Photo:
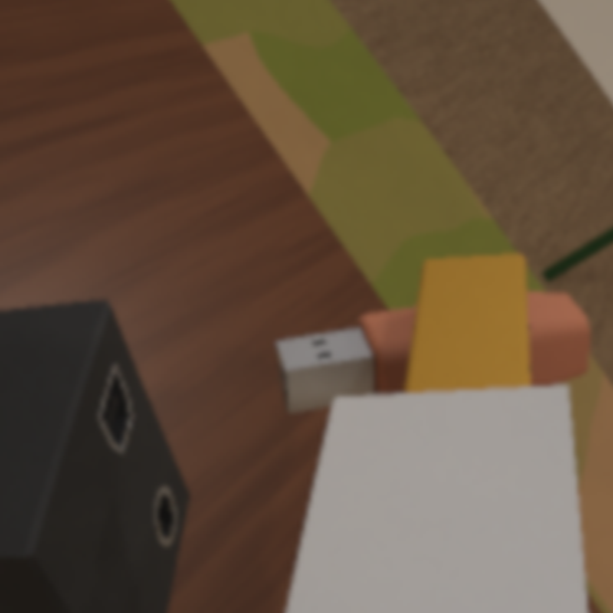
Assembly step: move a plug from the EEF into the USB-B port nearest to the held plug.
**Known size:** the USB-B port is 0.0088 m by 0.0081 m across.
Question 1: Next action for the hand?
Tilt the plug's back end 6° down in the image and 18° toward the camera, pivoting on its tip. Roll it 14° counterclockwise, as seen from its back end. Shift the plug 3.0 mm down in the image and 2.8 mm toward the camera. Then push it straight in.
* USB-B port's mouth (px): (117, 412)
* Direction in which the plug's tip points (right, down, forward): [-0.95, 0.18, -0.27]
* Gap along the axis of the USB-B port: 22.7 mm
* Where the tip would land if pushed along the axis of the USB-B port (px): (123, 390)
